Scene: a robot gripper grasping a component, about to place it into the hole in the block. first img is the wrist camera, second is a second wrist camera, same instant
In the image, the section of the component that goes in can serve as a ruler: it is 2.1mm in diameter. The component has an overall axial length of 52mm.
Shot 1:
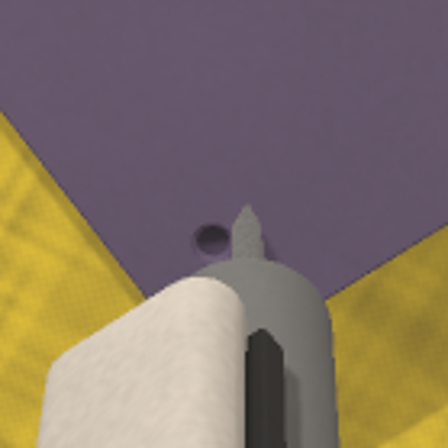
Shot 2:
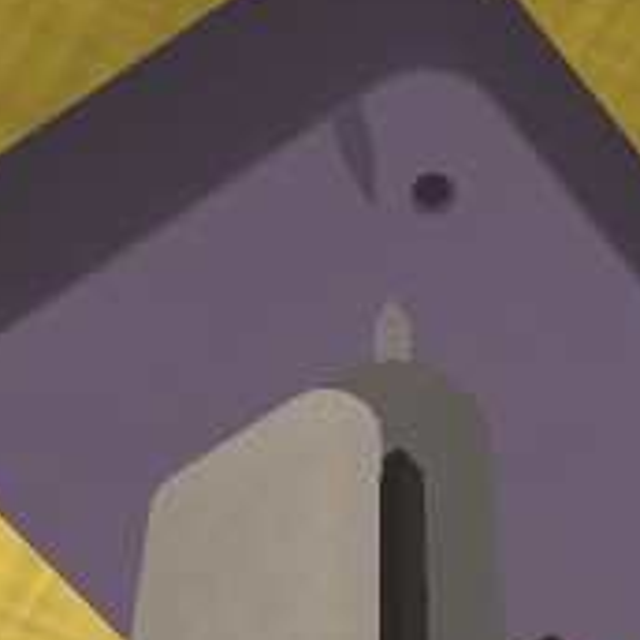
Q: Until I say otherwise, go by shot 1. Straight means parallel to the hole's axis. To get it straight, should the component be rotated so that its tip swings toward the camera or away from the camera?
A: Away from the camera
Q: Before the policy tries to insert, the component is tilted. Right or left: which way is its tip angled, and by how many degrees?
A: Left, 4.0 degrees
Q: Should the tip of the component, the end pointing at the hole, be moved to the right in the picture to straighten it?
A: Yes
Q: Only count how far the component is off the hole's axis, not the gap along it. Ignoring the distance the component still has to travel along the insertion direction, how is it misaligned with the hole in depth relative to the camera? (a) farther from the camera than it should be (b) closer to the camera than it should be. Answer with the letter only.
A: b
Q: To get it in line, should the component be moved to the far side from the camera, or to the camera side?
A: To the far side from the camera, 5.3 mm.
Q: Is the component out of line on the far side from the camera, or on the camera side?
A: On the camera side, 5.3 mm.
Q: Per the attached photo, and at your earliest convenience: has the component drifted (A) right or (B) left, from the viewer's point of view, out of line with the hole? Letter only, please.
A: A
